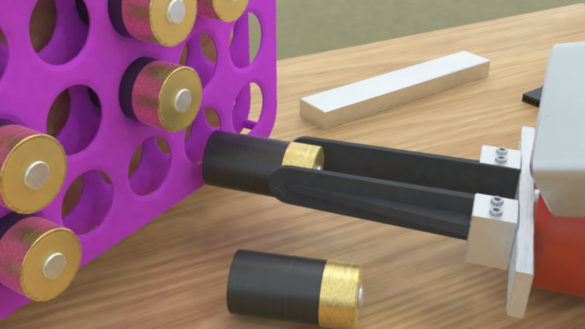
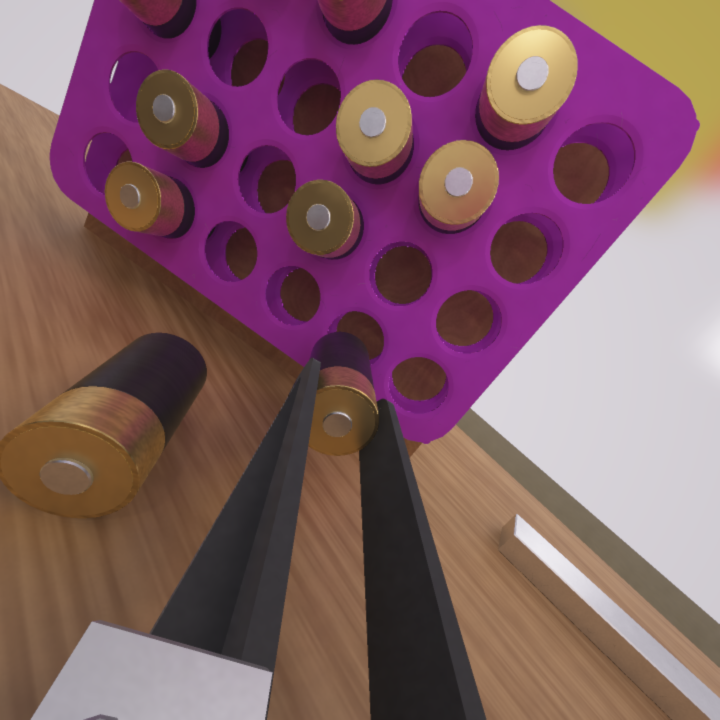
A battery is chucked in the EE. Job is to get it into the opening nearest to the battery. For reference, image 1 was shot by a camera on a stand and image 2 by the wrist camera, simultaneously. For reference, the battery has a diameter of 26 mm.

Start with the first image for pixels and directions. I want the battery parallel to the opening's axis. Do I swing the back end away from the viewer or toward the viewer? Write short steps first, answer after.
Tip at (212, 157)
20 mm back along its center line: (253, 164)
If it were straight, that would be at (247, 168)
The difference has a component of 5.9 px away from the viewer
At about 1.16 px/mm, that's 5.9 / 1.16 = 5.1 mm
Its back end leans asin(5.1 / 20) = 15° that way, so its tip points toward the viewer
Answer: Toward
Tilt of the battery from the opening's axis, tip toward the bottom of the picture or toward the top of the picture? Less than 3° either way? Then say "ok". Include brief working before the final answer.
Tip at (212, 157)
20 mm back along its center line: (253, 164)
If it were straight, that would be at (247, 168)
The difference has a component of 5.8 px toward the top of the picture
At about 2.22 px/mm, that's 5.8 / 2.22 = 2.6 mm
Its back end leans asin(2.6 / 20) = 7° that way, so its tip points toward the bottom of the picture
Answer: Down
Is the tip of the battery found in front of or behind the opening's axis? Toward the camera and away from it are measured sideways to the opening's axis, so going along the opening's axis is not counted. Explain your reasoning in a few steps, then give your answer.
The first image: tip at (212, 157), opening at (204, 136)
The second image: tip at (339, 359), opening at (354, 341)
Let g be the gap along the axis, d the offset away from the first image's camera, and s the offset downward in the first image
s ≈ 8.3 mm
In the first image it looks 6.2 mm out along the axis: 0.81 g + 0.58 d - 0.01 s = 6.2
In the second image it looks 1.9 mm across the axis (down is positive): 0.95 d - 0.32 s = 1.9
Solving: g = 4.3 mm, d = 4.8 mm
Answer: Behind
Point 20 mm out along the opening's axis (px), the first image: (239, 146)
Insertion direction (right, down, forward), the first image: [-0.84, -0.26, 0.48]
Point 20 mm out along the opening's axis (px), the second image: (344, 349)
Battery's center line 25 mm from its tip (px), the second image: (338, 385)
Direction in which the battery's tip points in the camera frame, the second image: [-0.04, -0.40, 0.92]
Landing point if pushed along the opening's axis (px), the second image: (342, 357)
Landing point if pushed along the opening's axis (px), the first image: (205, 155)
